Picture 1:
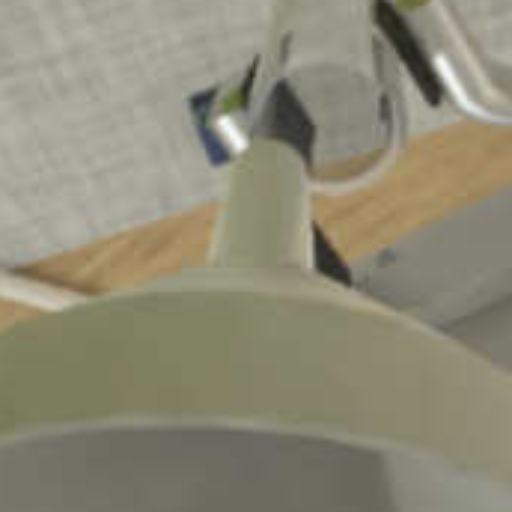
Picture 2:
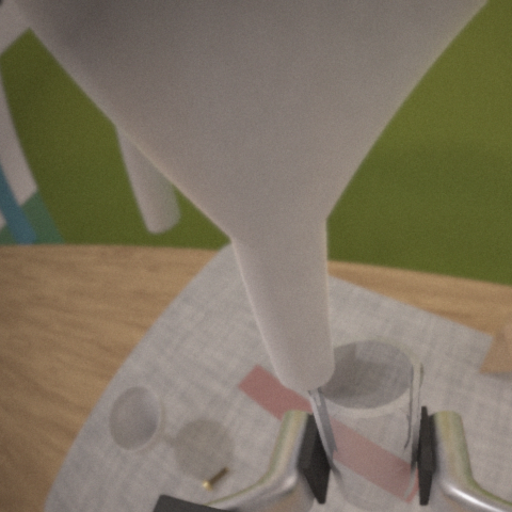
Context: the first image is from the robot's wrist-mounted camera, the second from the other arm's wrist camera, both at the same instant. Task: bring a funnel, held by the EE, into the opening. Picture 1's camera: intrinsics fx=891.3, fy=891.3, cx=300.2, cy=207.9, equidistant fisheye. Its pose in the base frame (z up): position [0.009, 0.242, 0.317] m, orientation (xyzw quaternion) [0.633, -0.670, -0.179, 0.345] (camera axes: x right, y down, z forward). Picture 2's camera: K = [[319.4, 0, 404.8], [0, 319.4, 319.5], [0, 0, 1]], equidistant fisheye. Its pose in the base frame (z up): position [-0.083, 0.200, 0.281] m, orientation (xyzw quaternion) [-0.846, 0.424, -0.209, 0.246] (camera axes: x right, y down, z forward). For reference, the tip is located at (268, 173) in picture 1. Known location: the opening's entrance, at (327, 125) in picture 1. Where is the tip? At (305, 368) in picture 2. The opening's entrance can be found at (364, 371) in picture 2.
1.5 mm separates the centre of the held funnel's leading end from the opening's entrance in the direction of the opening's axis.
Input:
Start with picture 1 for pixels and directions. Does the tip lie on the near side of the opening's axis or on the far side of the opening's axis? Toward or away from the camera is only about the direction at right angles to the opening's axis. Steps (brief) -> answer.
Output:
Picture 1: tip at (268, 173), opening at (327, 125)
Picture 2: tip at (305, 368), opening at (364, 371)
Let g be the gap along the axis, d the offset away from picture 1's camera, and s the offset to the right in picture 1
s ≈ -7.0 mm
In picture 1 it looks 6.6 mm out along the axis: 0.45 g + 0.89 d + 0.06 s = 6.6
In picture 2 it looks 1.1 mm out along the axis: 0.73 g - 0.48 d - 0.49 s = 1.1
Solving: g = 1.5 mm, d = 7.1 mm
Answer: Far side
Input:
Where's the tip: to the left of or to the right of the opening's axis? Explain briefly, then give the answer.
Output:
Tip at (268, 173), opening at (327, 125)
Gap along the axis ≈ 1.5 mm
Pushed straight in, it lands at (269, 168)
Its miss has a component of 54.0 px left
Scale that way ≈ 7.71 px/mm
Offset = 54.0 / 7.71 = 7.0 mm
Answer: Left
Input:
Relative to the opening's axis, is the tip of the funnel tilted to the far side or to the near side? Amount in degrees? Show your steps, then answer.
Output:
Tip at (268, 173)
50 mm back along its center line: (244, 475)
If it were straight, that would be at (225, 465)
The difference has a component of 8.8 px to the far side
At about 7.52 px/mm, that's 8.8 / 7.52 = 1.2 mm
Its tail end leans asin(1.2 / 50) = 1° that way, so its tip points to the near side
Answer: Near side, 1°
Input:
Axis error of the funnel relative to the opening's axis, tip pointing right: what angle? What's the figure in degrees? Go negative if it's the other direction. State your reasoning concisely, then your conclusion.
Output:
Tip at (268, 173)
50 mm back along its center line: (244, 475)
If it were straight, that would be at (225, 465)
The difference has a component of 19.0 px right
At about 11.66 px/mm, that's 19.0 / 11.66 = 1.6 mm
Its tail end leans asin(1.6 / 50) = 2° that way, so its tip points left
Answer: -2
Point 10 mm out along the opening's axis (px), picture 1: (326, 163)
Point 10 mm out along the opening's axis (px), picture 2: (360, 323)
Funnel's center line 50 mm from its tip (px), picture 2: (264, 31)
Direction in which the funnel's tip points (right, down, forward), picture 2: [-0.03, 0.80, 0.59]
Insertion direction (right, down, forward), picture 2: [-0.02, 0.83, 0.56]
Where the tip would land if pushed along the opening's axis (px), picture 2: (307, 375)
